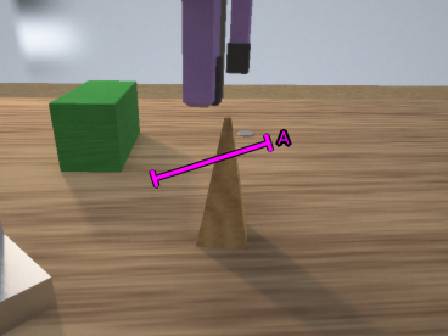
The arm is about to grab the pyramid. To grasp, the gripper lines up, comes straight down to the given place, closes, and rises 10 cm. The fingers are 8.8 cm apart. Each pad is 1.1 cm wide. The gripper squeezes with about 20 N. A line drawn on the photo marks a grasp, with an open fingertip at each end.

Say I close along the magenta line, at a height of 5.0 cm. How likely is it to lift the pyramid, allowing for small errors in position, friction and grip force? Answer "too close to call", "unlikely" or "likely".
likely
